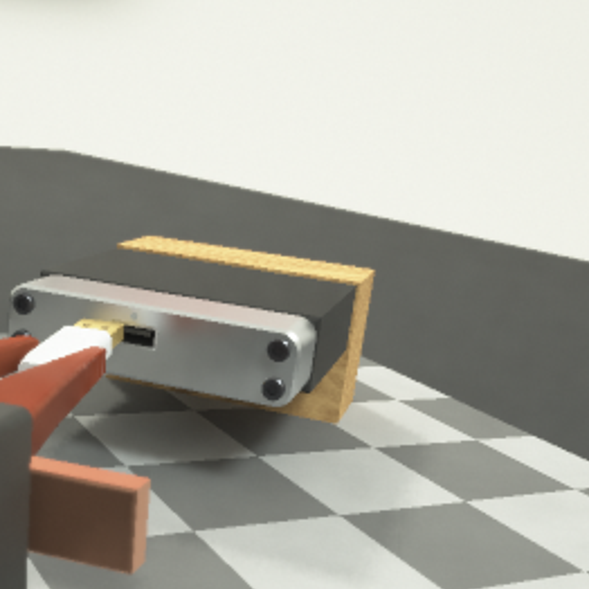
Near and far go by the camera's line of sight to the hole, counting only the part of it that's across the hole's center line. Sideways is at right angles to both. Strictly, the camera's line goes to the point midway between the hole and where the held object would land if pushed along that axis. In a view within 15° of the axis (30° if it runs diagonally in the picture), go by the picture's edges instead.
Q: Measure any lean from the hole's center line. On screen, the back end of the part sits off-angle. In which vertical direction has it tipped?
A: Down
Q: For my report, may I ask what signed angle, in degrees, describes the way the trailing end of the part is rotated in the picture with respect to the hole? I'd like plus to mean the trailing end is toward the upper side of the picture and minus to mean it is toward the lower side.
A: -6°
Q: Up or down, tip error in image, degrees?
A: Up 6°
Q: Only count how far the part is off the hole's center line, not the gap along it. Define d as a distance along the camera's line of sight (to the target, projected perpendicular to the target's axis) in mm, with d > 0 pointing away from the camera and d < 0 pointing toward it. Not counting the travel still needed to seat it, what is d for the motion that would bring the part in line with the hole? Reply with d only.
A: -6.8
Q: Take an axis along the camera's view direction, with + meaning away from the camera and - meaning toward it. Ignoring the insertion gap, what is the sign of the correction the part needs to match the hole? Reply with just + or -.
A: -
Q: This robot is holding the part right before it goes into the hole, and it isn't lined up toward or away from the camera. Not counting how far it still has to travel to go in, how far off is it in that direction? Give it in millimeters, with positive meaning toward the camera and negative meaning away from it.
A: -6.8 mm
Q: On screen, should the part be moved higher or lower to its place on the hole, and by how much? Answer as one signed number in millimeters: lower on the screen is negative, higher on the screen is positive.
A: -5.1 mm
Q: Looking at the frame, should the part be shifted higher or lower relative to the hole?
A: Lower
